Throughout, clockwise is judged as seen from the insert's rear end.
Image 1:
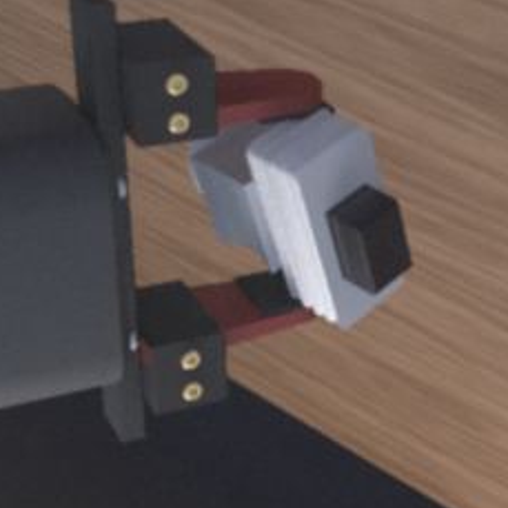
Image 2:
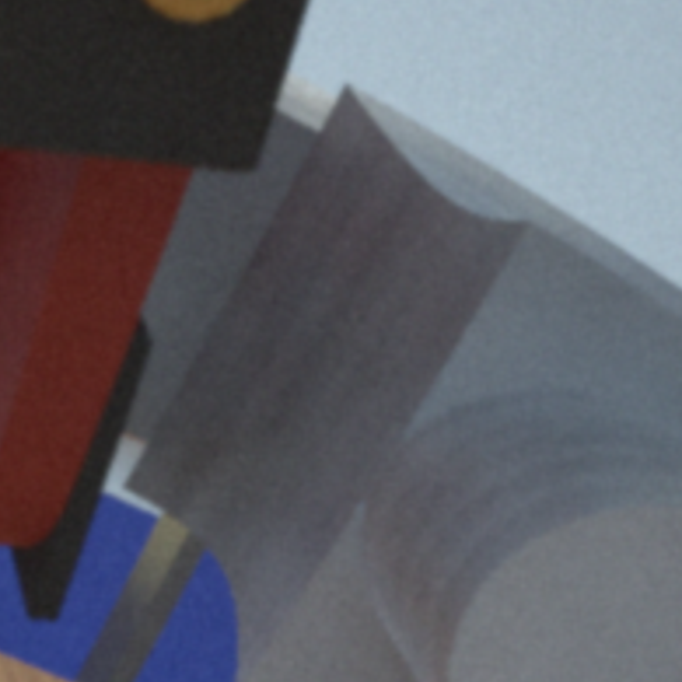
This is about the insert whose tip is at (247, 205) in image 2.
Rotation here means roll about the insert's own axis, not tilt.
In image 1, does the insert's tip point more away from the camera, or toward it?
Toward
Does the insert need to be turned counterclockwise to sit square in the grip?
Yes
